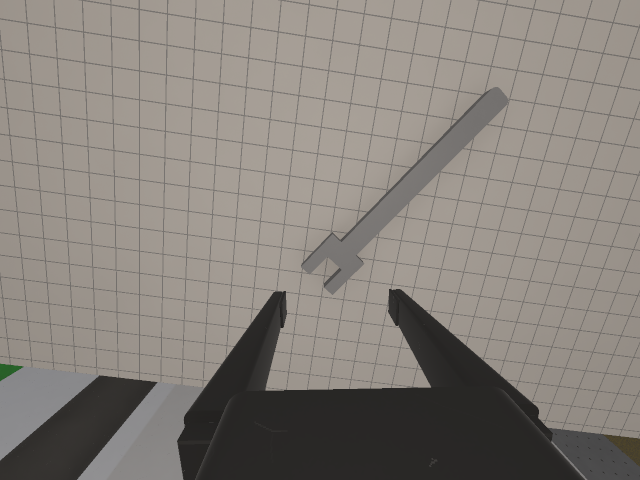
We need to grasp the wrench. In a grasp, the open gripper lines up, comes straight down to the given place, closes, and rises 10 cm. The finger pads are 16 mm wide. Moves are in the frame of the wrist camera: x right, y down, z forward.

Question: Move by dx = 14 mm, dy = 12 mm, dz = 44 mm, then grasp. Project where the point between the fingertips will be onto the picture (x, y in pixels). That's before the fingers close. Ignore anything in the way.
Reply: (351, 302)

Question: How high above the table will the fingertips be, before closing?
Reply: 8 mm

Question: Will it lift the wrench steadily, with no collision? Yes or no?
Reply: No
